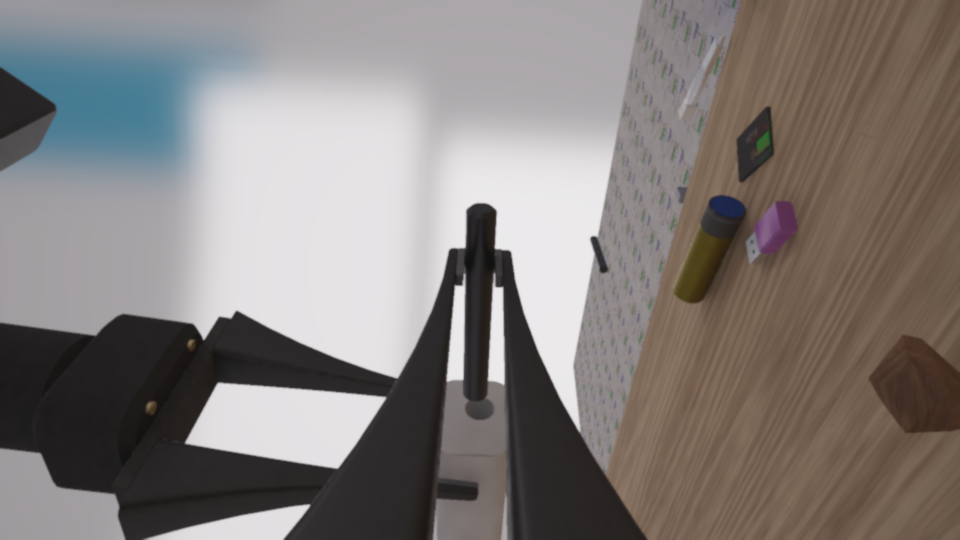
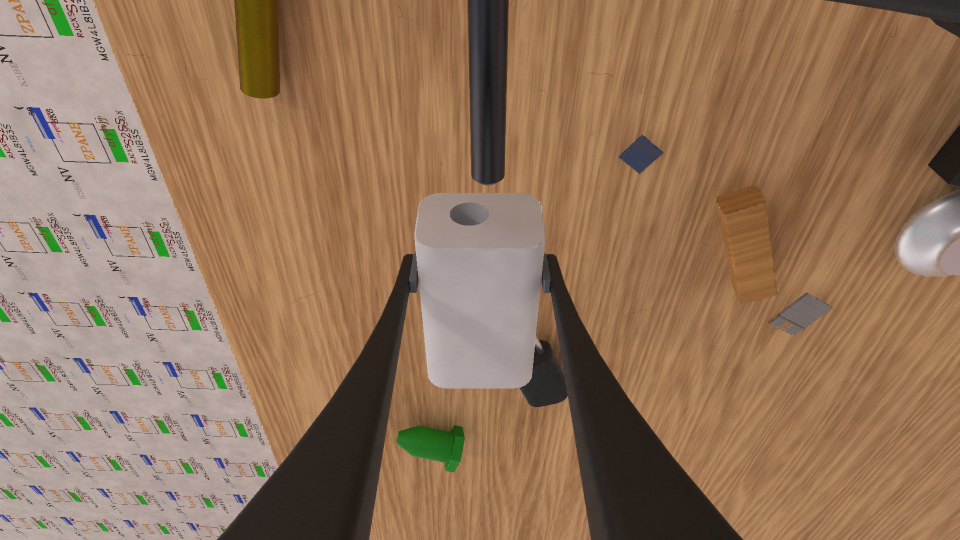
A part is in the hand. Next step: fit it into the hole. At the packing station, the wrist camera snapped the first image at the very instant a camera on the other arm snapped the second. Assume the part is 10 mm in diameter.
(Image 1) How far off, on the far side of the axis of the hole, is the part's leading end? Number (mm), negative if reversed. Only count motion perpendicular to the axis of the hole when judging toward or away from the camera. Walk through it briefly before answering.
Image 1: tip at [475, 394], hole at [479, 408]
Image 2: tip at [487, 178], hole at [469, 213]
Let g be the gap along the axis, d the offset away from image 1's camera, and s the offset to the right in image 1
s ≈ -2.1 mm
In image 1 it looks 5.3 mm out along the axis: 0.66 g + 0.75 d = 5.3
In image 2 it looks 5.7 mm across the axis (right is positive): -1.0 d + 0.03 s = 5.7
Solving: g = 14.6 mm, d = -5.8 mm
Final answer: -5.8
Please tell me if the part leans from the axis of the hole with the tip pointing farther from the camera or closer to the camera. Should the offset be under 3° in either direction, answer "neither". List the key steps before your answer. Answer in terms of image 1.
Tip at [475, 394]
50 mm back along its center line: [478, 292]
If it were straight, that would be at [478, 292]
The difference has a component of 0.7 px farther from the camera
At about 1.75 px/mm, that's 0.7 / 1.75 = 0.4 mm
Its tail end leans asin(0.4 / 50) = 0° that way
Final answer: neither
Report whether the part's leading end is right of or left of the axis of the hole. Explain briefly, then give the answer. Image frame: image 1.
Tip at [475, 394], hole at [479, 408]
Gap along the axis ≈ 14.4 mm
Pushed straight in, it lands at [474, 419]
Its miss has a component of 5.0 px left
Scale that way ≈ 2.43 px/mm
Offset = 5.0 / 2.43 = 2.1 mm
Final answer: Left
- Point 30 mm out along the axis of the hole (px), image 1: [482, 355]
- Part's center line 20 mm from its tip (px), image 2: [488, 116]
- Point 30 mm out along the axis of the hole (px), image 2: [467, 127]
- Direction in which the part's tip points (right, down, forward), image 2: [0.01, 0.75, 0.67]
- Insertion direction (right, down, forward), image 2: [0.00, 0.75, 0.66]
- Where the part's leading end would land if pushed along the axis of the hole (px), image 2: [487, 217]
